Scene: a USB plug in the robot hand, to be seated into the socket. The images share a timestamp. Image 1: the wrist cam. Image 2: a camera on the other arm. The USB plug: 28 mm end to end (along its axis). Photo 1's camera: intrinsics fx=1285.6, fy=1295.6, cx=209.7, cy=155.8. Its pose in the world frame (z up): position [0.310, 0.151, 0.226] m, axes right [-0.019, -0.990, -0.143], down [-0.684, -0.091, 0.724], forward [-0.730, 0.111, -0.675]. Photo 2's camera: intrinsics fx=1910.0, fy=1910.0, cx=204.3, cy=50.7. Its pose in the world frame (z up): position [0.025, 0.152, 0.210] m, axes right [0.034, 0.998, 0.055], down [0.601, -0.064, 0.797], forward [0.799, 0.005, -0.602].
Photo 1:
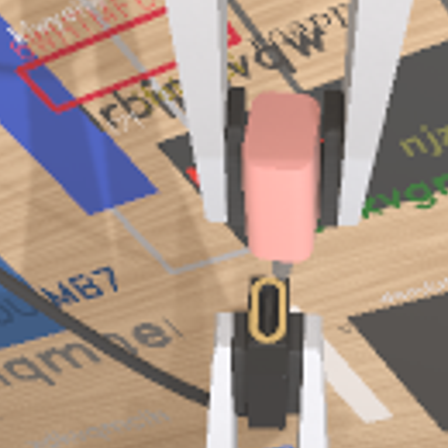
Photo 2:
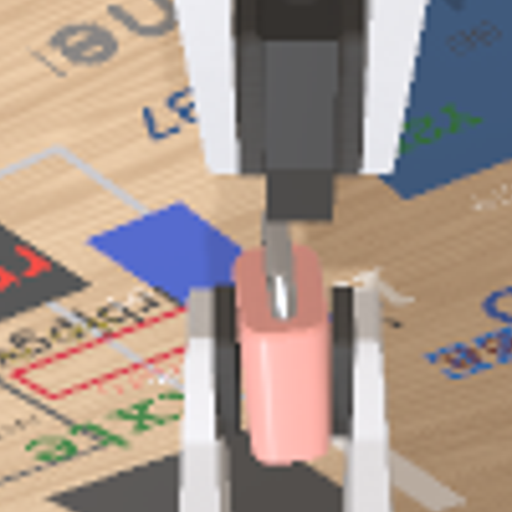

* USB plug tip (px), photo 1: (285, 252)
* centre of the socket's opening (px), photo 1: (268, 309)
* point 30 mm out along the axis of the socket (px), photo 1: (270, 173)
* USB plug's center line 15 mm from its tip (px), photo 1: (283, 191)
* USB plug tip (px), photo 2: (277, 239)
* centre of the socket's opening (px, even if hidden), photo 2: (300, 171)
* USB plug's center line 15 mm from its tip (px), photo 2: (283, 339)
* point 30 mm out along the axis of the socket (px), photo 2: (299, 353)
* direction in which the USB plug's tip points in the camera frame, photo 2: [-0.06, -0.72, -0.69]
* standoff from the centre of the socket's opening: 12.1 mm
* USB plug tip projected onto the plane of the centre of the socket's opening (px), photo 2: (276, 160)
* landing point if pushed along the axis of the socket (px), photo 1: (283, 303)
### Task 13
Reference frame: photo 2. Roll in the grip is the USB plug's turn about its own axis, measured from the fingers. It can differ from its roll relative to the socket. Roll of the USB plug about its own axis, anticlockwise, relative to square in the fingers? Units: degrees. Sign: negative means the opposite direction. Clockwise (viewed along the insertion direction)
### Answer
-7.0
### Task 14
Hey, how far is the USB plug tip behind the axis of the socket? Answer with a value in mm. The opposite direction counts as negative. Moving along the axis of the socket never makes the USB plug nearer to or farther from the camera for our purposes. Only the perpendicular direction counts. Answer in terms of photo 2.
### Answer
+1.2
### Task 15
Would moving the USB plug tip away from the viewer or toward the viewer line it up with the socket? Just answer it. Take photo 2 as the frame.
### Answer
toward
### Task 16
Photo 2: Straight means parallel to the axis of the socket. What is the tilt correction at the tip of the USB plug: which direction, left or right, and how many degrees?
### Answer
Right, 1.7°
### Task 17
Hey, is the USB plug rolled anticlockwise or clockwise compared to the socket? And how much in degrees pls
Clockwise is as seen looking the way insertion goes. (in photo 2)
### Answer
7.1° clockwise
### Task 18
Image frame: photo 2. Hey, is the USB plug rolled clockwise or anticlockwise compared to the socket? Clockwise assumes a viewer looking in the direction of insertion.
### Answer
clockwise
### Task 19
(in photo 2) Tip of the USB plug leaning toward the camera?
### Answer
No
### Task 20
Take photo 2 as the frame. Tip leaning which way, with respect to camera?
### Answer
Away from the camera.
